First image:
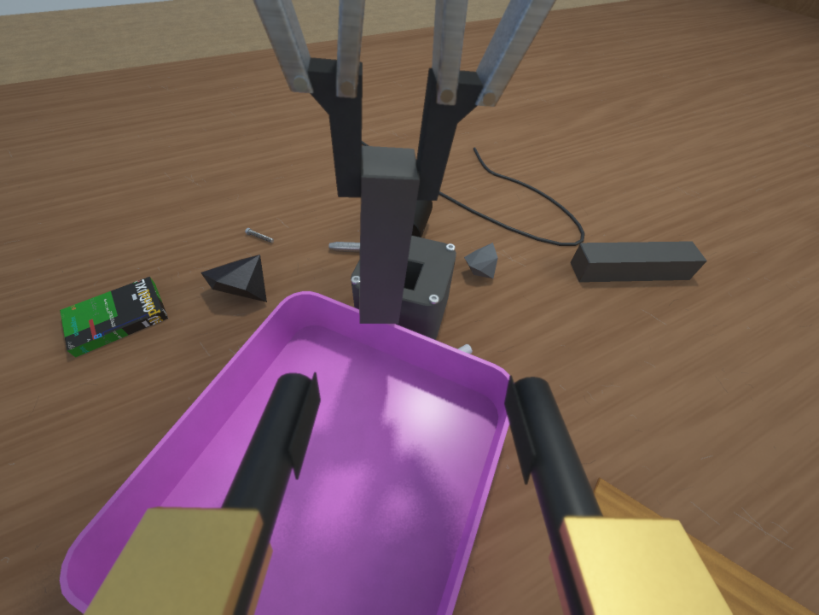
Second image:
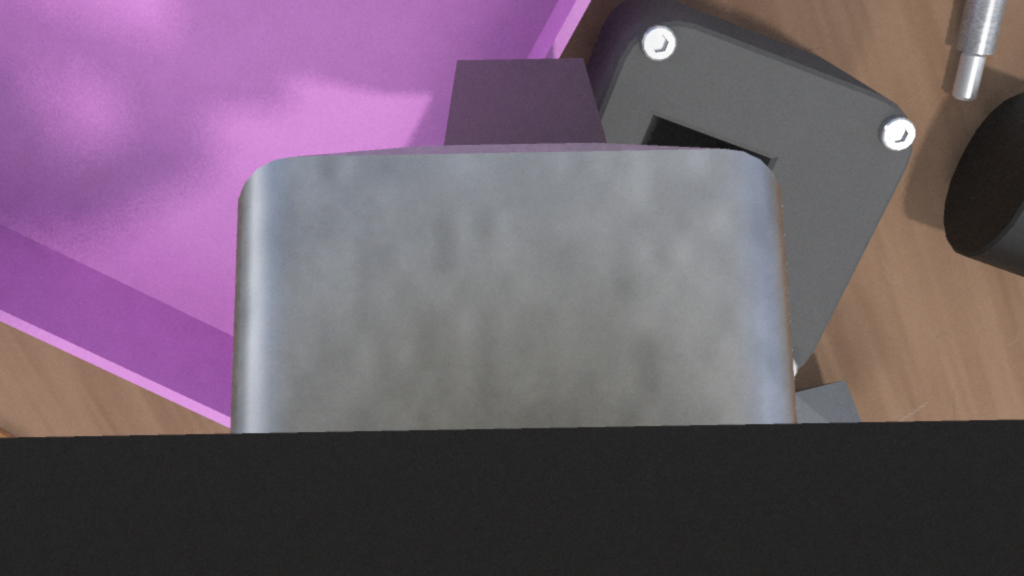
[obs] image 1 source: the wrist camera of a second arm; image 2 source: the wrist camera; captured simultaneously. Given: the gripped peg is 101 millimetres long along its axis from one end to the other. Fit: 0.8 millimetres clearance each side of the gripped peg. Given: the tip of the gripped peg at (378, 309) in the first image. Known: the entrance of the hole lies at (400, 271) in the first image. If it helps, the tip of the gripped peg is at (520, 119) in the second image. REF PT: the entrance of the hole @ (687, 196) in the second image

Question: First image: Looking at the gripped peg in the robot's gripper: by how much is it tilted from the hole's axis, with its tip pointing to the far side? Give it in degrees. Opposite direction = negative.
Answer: -1

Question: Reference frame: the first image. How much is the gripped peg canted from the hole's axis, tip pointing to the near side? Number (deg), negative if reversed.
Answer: 1

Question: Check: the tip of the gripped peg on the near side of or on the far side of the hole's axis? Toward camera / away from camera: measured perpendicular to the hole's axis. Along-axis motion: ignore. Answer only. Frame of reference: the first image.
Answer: Near side

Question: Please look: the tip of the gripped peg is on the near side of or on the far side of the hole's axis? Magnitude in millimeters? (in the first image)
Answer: 33.7 mm to the near side

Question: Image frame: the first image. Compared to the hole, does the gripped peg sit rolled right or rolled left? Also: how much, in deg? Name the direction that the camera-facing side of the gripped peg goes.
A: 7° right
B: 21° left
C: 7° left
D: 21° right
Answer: D

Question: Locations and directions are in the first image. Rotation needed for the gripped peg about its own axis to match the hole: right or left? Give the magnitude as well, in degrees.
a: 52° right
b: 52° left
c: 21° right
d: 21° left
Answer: d

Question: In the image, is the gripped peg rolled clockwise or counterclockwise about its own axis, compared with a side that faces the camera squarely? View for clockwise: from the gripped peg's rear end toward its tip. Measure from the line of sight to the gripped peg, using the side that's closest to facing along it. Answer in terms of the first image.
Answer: Counterclockwise

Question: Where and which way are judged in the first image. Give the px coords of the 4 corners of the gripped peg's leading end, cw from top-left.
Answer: (360, 295), (394, 295), (397, 323), (360, 323)

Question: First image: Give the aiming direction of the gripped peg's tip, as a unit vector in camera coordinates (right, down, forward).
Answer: [-0.11, 0.63, 0.77]

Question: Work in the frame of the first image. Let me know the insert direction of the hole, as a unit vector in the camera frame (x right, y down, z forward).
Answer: [-0.03, 0.62, 0.78]

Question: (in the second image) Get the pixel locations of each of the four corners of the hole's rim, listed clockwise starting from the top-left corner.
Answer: (653, 115), (772, 159), (720, 272), (605, 232)

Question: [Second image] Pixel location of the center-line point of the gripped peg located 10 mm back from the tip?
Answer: (521, 134)

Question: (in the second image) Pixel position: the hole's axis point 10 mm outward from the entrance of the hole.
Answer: (695, 210)

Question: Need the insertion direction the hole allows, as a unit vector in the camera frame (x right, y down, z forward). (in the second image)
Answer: [0.00, -0.35, 0.94]

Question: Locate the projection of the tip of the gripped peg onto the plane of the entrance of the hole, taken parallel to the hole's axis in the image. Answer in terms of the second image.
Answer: (520, 116)

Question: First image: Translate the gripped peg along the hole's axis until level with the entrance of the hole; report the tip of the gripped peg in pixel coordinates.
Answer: (378, 311)

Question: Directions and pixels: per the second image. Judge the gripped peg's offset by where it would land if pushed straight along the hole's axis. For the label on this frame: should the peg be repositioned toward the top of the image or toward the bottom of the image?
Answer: Bottom

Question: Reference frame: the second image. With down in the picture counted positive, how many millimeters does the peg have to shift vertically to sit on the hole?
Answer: 15.9 mm
